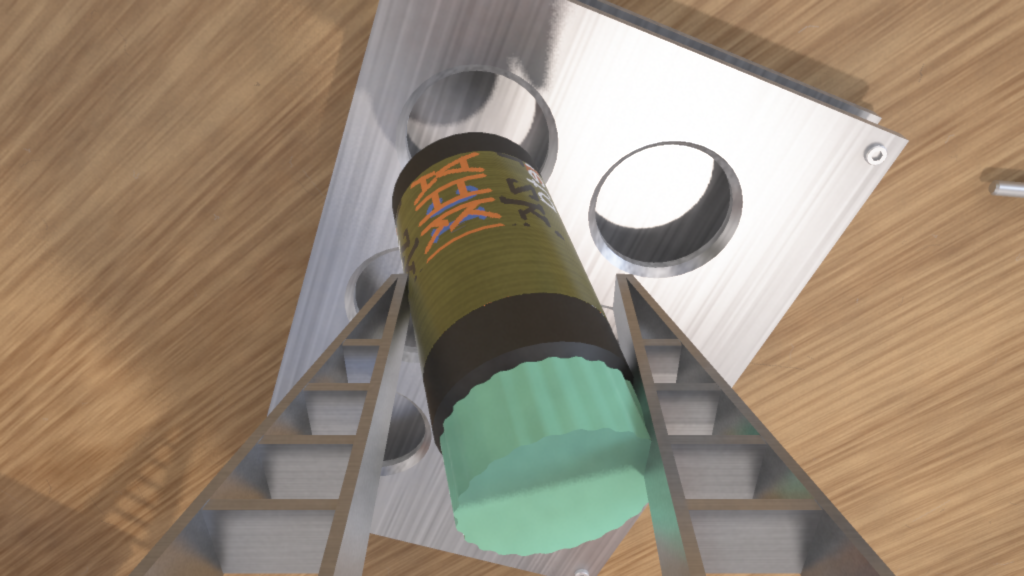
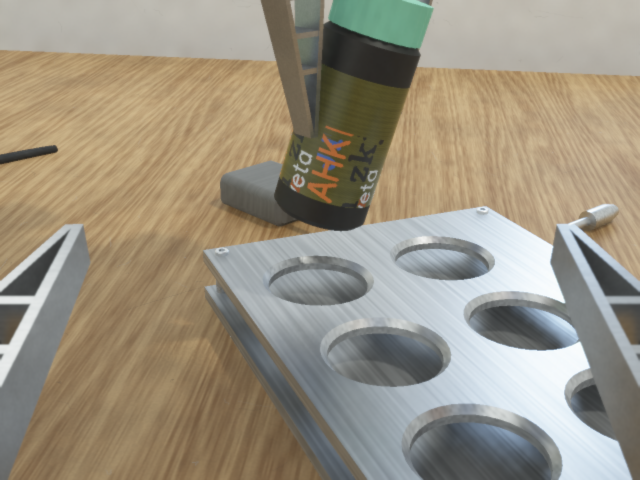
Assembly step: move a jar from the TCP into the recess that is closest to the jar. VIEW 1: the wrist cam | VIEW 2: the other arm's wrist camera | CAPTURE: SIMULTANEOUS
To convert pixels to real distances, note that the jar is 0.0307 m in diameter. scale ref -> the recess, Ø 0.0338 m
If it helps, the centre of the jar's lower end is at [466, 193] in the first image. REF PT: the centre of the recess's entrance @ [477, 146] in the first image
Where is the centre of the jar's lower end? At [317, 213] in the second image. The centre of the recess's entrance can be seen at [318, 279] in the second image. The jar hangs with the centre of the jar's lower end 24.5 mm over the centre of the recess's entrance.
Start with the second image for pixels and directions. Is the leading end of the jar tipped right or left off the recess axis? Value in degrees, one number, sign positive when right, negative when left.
-16

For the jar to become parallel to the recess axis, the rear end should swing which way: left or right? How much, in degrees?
Left, 16°

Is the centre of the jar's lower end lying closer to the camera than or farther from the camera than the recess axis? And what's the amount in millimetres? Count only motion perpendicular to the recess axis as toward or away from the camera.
Closer, 1.1 mm

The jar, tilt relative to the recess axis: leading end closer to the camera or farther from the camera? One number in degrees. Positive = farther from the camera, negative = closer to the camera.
-3

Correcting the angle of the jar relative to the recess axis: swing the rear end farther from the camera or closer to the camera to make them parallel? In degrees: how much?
Closer, 3°

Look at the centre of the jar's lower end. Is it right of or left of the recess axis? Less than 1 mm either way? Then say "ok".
ok
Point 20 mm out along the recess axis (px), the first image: [473, 182]
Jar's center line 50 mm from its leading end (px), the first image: [523, 376]
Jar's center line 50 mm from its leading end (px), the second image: [364, 64]
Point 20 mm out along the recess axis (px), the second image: [319, 224]
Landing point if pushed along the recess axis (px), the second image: [316, 280]
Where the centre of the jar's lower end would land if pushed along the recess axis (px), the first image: [472, 147]
